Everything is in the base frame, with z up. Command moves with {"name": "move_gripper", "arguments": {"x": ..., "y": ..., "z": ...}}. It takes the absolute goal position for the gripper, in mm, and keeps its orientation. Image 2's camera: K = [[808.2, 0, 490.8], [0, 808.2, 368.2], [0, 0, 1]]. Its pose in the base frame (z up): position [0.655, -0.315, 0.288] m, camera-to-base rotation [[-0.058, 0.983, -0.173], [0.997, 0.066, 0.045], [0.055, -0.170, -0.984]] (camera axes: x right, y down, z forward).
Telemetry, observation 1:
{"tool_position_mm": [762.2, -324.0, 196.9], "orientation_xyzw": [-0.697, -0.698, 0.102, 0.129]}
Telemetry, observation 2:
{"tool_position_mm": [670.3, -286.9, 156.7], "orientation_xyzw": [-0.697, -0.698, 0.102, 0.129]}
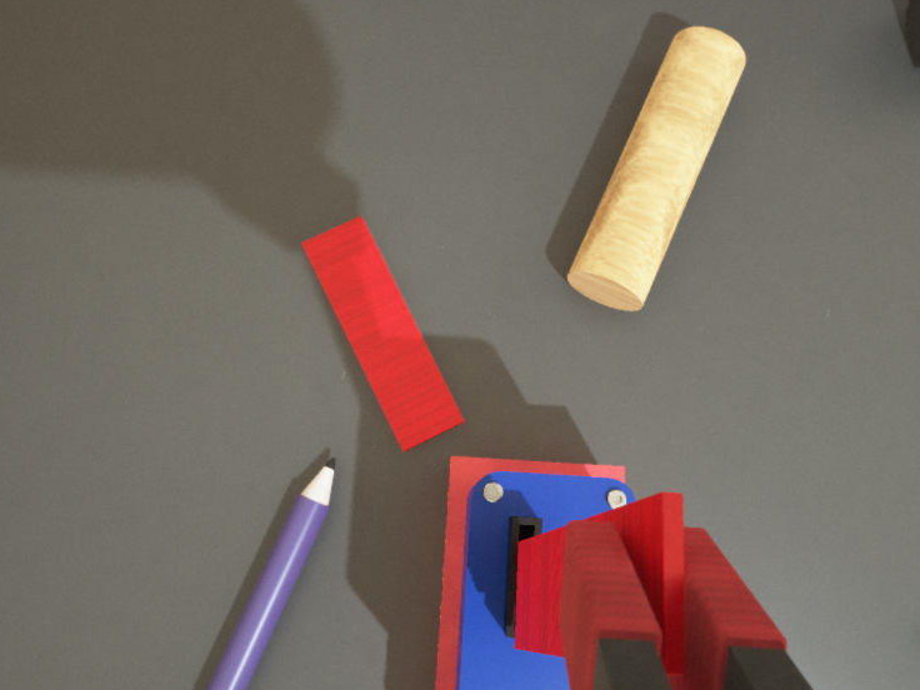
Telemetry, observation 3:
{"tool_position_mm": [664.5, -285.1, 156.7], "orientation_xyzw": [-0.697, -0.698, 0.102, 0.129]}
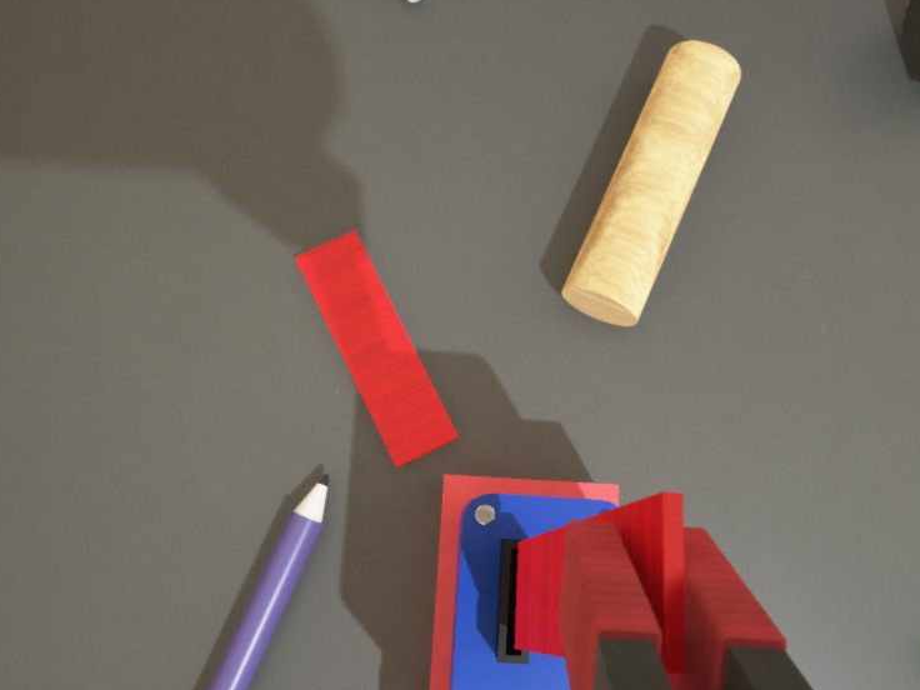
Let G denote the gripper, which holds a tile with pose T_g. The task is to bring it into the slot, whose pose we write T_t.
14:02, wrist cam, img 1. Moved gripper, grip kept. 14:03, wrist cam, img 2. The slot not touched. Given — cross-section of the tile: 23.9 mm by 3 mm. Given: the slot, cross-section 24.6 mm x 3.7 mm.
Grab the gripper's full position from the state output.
[664.5, -285.1, 156.7]
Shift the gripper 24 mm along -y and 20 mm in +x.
{"name": "move_gripper", "arguments": {"x": 684.5, "y": -309.1, "z": 156.7}}
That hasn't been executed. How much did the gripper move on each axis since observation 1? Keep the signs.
[-97.7, 38.9, -40.2]
